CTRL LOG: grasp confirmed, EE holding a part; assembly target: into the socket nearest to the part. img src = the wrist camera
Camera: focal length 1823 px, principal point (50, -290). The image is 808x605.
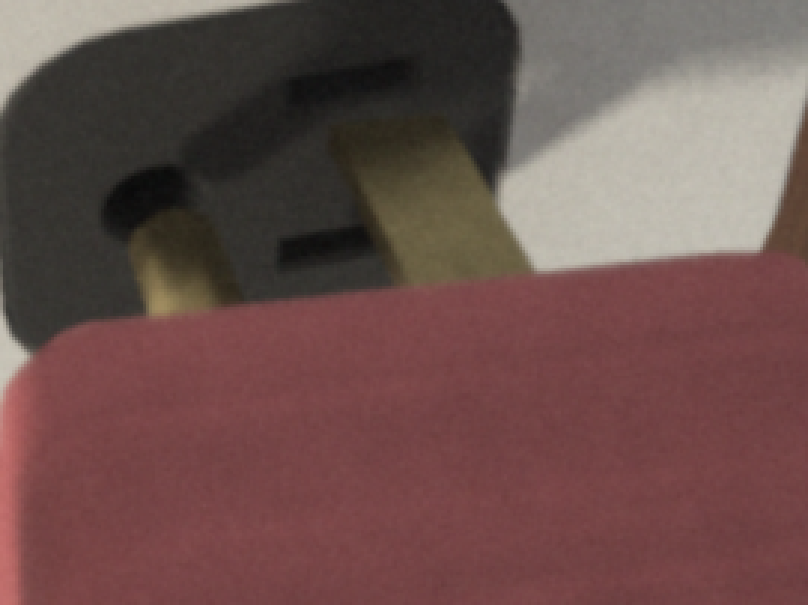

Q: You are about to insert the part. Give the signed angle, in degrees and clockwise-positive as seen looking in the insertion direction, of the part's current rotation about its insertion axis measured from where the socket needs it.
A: +7°
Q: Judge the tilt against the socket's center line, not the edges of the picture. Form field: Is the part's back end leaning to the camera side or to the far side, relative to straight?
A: The back end leans 4° to the camera side.
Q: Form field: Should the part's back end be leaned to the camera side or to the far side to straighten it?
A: The back end should be leaned 4° to the far side.
